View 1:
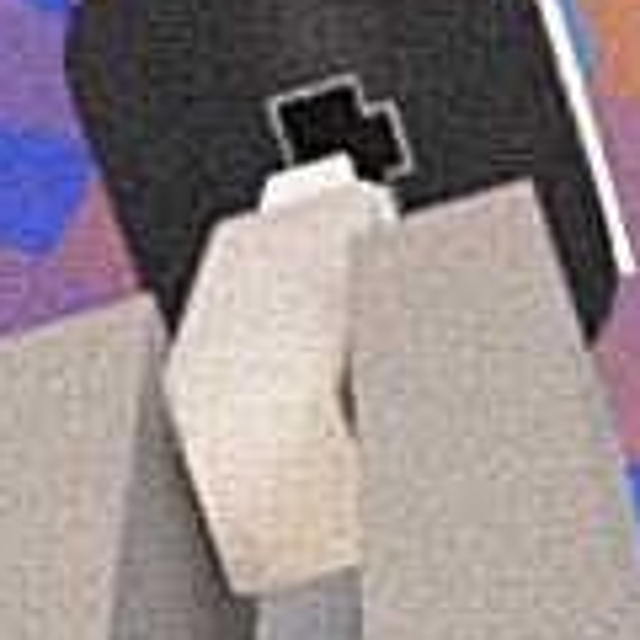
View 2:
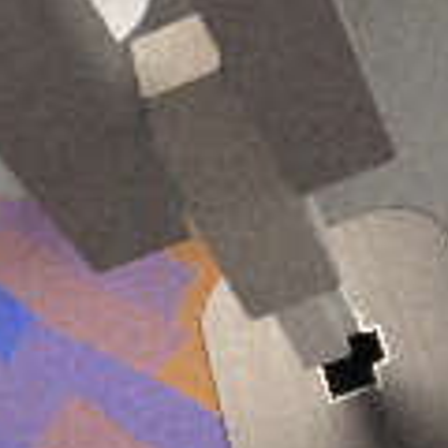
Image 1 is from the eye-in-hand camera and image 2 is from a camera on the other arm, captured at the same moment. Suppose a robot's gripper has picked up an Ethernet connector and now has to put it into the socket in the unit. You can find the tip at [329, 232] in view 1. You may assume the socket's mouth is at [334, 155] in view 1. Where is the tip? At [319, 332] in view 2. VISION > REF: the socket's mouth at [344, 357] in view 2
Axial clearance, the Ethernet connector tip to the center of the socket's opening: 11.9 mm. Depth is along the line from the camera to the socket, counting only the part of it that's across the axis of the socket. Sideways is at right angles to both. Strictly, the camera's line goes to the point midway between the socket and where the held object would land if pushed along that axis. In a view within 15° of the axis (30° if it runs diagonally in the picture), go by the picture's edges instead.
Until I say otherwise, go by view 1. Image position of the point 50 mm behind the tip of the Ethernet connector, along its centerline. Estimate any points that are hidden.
[290, 458]
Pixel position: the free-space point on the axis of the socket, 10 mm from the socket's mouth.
[333, 199]
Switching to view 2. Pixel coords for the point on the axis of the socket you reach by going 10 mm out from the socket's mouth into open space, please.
[326, 325]
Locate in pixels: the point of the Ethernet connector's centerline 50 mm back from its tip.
[192, 88]
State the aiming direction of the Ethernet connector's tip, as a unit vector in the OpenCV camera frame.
[0.41, 0.56, 0.72]
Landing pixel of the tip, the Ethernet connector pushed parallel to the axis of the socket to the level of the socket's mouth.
[341, 370]
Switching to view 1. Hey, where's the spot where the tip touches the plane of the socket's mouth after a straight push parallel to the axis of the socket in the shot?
[331, 178]
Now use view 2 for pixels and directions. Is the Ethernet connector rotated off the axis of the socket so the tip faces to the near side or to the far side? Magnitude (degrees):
Near side, 7°
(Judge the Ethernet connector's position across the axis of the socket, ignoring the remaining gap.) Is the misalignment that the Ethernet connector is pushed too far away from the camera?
No
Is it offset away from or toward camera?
Toward
